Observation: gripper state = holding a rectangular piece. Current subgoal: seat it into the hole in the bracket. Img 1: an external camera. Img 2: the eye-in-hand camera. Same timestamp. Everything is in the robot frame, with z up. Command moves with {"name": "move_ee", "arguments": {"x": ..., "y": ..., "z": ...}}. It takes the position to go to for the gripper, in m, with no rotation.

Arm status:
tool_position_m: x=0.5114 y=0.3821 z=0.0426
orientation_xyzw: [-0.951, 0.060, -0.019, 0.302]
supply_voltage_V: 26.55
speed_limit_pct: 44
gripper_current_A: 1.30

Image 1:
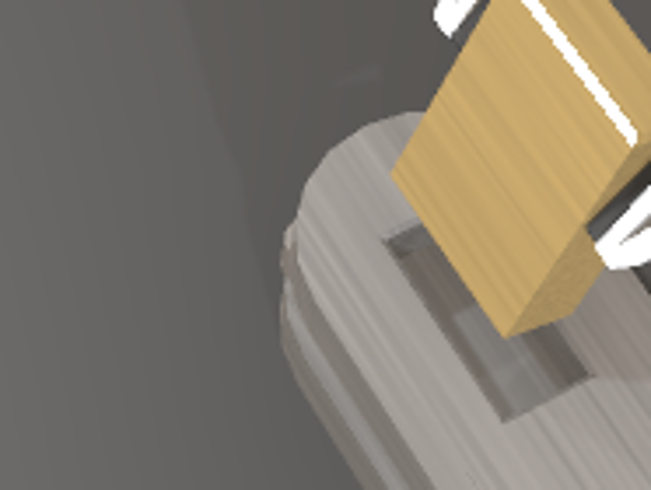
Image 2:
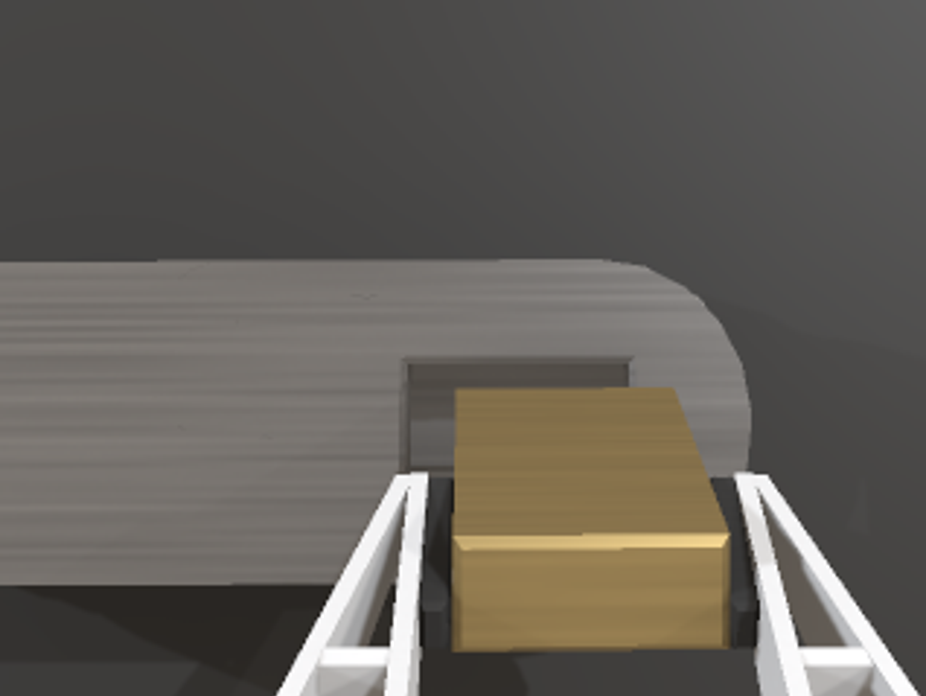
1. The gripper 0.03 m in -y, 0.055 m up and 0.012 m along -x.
{"name": "move_ee", "arguments": {"x": 0.4994, "y": 0.3521, "z": 0.0976}}
